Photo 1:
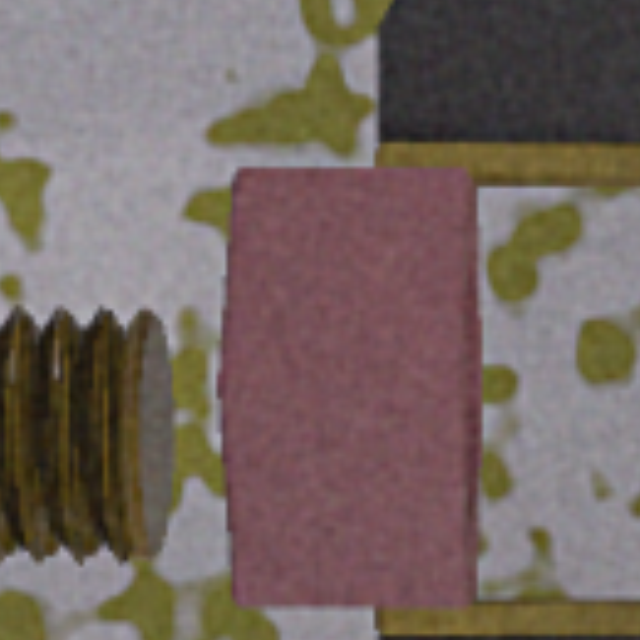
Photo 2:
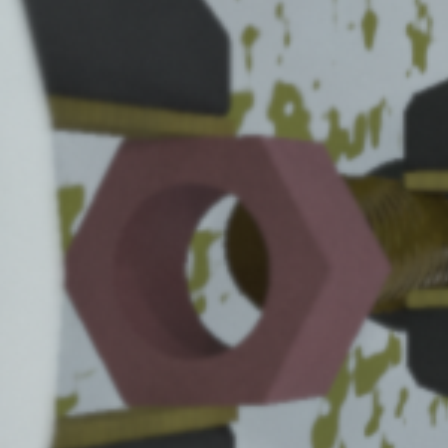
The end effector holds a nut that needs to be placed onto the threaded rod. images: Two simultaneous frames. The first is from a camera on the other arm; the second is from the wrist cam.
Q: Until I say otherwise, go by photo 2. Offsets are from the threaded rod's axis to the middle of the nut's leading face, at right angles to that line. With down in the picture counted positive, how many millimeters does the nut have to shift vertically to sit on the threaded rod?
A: -2 mm
